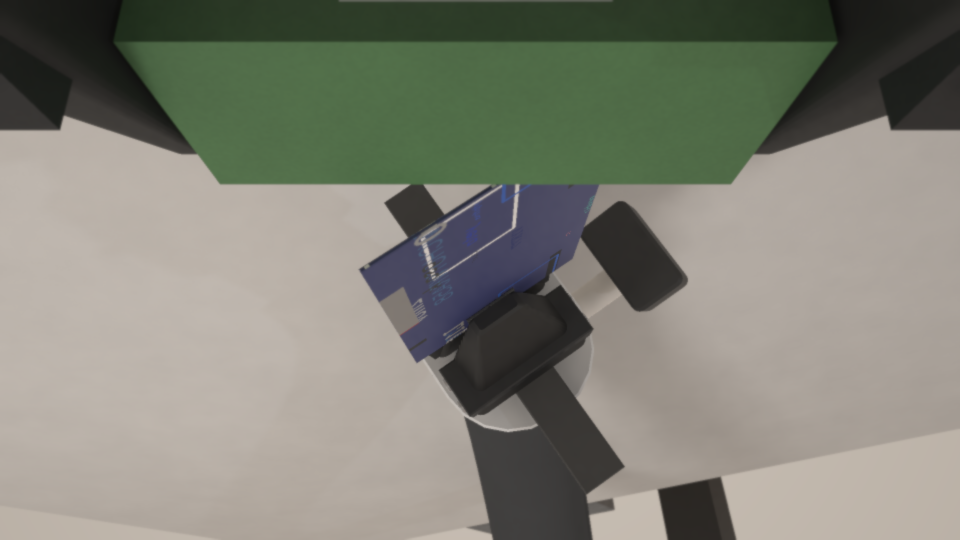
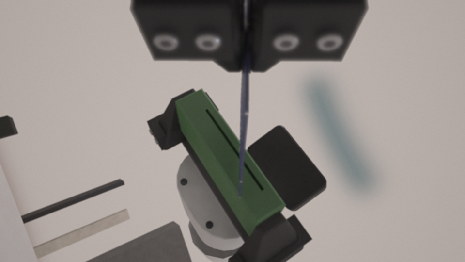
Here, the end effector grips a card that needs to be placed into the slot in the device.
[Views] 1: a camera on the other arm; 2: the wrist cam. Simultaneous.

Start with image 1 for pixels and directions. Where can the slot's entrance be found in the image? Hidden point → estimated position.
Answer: [483, 157]

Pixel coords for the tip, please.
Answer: [498, 182]

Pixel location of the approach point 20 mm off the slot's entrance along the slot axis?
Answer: [482, 210]

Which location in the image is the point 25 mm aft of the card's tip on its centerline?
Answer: [497, 235]

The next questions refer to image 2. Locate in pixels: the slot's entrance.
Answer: [232, 147]

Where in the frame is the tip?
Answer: [240, 145]

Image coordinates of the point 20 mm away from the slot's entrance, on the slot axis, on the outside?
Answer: [234, 129]

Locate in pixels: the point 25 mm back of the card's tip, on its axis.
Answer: [241, 123]

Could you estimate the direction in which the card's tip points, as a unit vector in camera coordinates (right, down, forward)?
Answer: [0.00, 0.43, 0.90]

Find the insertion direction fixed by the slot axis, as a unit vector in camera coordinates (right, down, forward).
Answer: [-0.03, 0.48, 0.88]

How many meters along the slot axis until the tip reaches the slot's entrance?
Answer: 0.0032 m

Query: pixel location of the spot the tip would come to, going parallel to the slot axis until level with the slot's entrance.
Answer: [240, 148]

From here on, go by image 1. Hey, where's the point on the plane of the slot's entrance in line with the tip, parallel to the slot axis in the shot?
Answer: [498, 173]

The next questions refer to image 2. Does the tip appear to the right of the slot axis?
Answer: Yes

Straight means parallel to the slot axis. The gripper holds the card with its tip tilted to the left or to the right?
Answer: The tip is tilted to the right.

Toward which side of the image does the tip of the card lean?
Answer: Right

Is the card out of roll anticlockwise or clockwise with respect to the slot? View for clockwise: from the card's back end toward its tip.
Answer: Clockwise

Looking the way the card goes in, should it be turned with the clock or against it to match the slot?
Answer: Against it
